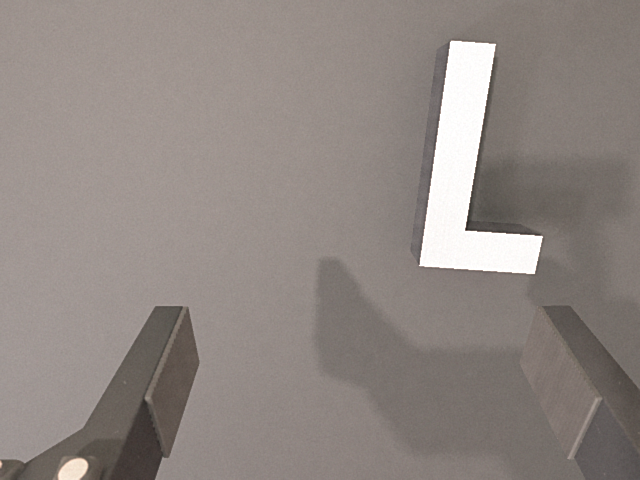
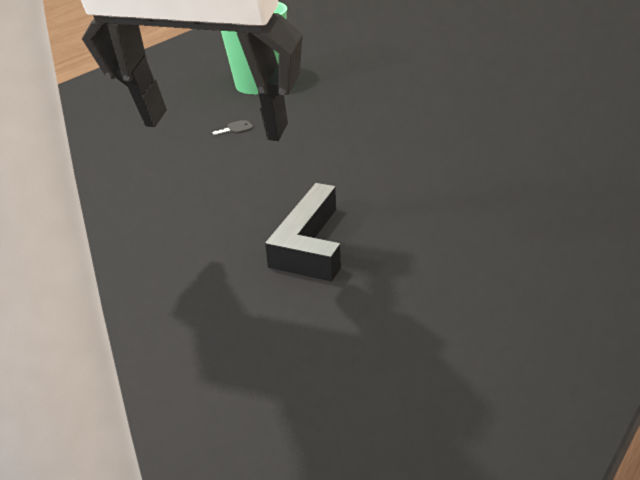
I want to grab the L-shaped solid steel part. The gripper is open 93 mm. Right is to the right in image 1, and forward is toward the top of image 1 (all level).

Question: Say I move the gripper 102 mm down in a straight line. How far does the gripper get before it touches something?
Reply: About 93 mm
